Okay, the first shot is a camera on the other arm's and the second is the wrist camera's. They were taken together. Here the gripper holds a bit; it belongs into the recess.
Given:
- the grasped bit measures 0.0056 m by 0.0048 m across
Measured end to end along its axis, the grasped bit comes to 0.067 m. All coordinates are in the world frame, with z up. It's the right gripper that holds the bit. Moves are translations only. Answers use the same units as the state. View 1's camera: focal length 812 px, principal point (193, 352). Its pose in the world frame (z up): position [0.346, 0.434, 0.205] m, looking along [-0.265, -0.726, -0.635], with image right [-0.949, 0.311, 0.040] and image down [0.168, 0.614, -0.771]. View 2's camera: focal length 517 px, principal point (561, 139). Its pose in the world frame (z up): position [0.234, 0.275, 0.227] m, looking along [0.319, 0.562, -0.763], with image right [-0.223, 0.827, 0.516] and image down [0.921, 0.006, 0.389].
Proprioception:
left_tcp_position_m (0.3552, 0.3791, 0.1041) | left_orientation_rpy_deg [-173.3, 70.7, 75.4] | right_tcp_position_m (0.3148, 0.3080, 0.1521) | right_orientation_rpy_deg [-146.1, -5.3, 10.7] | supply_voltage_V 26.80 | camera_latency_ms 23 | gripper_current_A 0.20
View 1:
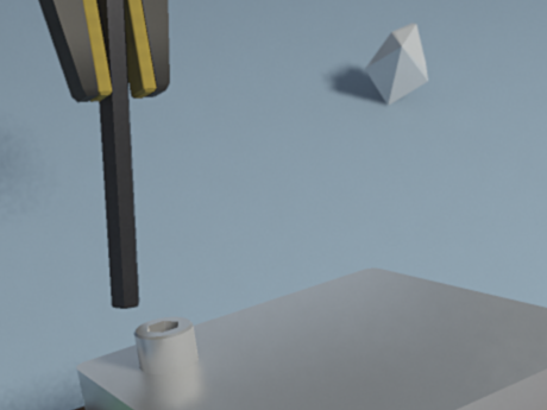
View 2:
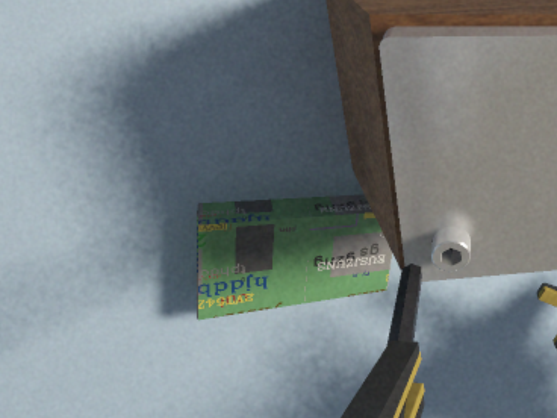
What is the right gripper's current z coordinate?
0.1521 m

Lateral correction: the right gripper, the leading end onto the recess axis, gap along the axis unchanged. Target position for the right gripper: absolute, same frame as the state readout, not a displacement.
(0.3108, 0.3167, 0.1557)
